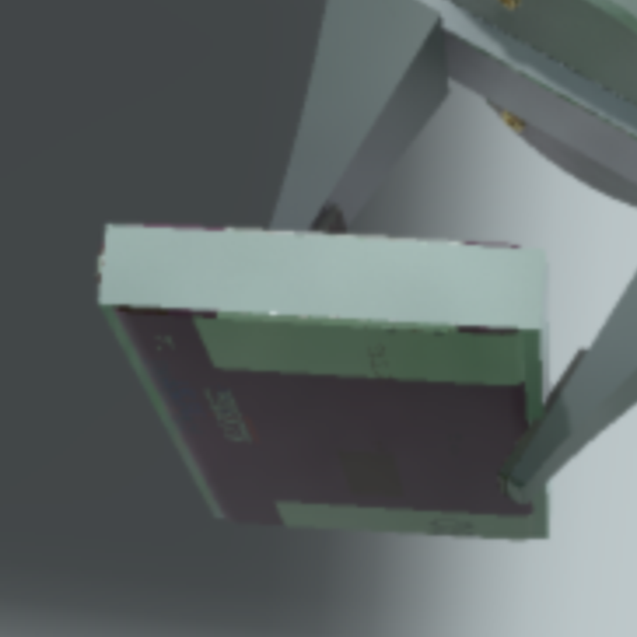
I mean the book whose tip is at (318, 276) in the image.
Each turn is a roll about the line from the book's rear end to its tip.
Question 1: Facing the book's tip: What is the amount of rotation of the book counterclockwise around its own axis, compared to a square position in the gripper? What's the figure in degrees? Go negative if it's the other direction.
28

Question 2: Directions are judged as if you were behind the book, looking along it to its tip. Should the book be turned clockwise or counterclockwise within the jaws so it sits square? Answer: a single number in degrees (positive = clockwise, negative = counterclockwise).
-28

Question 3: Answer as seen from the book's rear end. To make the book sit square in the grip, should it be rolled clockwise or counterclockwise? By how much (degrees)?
28° counterclockwise

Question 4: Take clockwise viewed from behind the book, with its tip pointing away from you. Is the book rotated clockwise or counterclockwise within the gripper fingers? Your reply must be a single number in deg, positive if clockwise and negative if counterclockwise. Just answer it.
28
